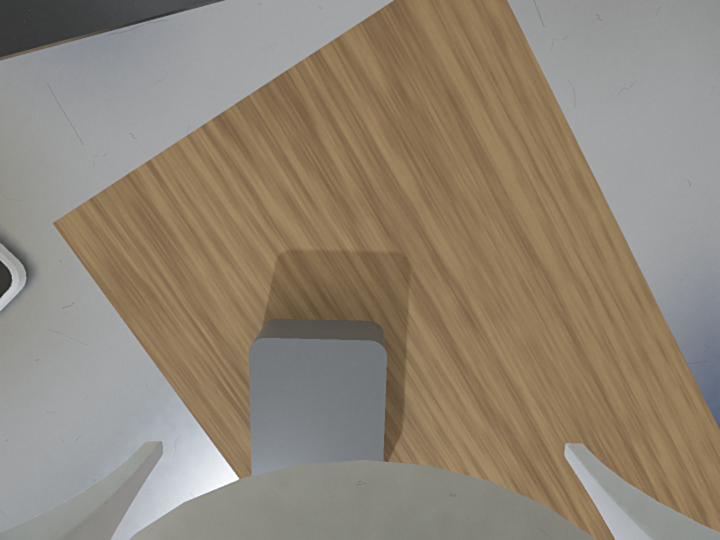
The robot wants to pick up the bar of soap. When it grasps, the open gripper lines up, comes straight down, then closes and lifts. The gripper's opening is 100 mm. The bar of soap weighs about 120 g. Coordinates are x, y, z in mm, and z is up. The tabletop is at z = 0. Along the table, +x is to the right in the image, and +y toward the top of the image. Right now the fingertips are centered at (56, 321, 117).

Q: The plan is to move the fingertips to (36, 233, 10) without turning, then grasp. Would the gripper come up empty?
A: No.

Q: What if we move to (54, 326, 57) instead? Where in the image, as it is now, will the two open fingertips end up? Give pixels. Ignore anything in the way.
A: (222, 342) and (494, 343)

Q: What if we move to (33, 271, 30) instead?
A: (199, 439) and (424, 440)

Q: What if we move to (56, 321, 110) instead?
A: (173, 432) and (553, 433)

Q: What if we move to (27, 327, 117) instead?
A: (45, 425) and (450, 427)
